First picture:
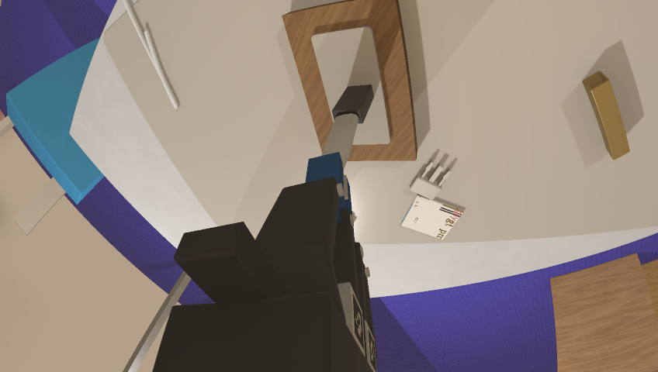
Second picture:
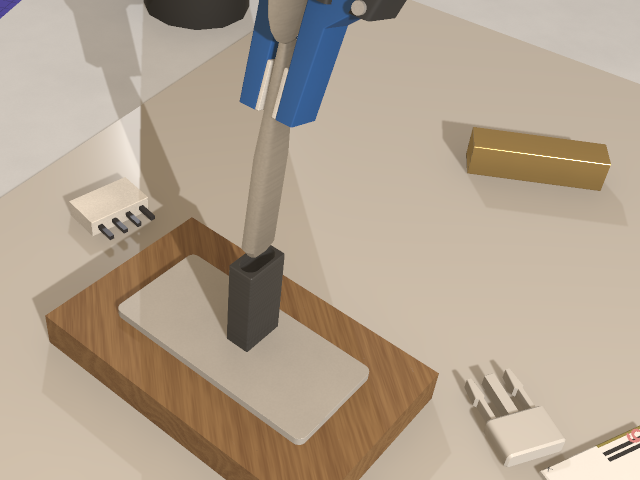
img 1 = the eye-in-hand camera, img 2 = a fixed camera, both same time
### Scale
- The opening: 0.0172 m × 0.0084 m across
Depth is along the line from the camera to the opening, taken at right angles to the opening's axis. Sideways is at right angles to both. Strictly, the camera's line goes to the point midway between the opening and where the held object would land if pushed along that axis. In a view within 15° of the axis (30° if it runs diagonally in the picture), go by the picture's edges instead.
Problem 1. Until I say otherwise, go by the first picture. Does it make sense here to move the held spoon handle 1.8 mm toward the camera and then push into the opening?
No. That move goes the wrong way. Swing the held spoon handle's tail end 5° left and 4° away from the camera, pivoting on its leading end. Twist it 2° clockwise, as seen from its tail end. Move the held spoon handle 1.8 mm away from the camera. Then slide it straight in.
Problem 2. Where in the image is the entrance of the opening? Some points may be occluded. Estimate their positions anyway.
(347, 116)
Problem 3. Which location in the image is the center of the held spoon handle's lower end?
(347, 116)
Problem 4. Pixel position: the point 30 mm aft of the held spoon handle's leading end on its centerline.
(340, 140)
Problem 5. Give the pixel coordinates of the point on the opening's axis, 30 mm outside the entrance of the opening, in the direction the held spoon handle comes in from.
(335, 140)
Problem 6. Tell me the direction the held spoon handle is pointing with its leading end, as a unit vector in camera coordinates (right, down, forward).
[0.19, -0.64, 0.74]
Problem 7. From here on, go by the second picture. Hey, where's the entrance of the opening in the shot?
(257, 259)
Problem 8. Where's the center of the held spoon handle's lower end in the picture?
(256, 251)
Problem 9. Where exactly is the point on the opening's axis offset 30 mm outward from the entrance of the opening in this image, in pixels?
(261, 200)
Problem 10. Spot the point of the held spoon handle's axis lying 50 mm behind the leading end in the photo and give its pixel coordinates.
(273, 141)
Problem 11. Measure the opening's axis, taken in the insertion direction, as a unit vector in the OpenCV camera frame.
[-0.10, 0.74, 0.67]
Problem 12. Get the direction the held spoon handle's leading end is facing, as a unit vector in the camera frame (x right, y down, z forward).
[-0.16, 0.79, 0.60]
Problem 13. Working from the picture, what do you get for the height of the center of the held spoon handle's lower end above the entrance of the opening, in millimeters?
2.7 mm
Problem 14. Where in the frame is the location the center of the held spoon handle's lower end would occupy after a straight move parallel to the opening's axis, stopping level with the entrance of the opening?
(256, 256)
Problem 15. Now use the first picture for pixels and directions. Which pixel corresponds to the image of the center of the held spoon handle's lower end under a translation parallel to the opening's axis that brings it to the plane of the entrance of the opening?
(348, 115)
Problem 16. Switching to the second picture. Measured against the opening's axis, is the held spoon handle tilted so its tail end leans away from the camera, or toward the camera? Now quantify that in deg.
away, 5°
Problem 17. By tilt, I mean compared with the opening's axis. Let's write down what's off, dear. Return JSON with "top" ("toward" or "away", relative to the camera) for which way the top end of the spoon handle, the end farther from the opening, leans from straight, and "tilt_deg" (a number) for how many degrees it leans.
{"top": "away", "tilt_deg": 5}
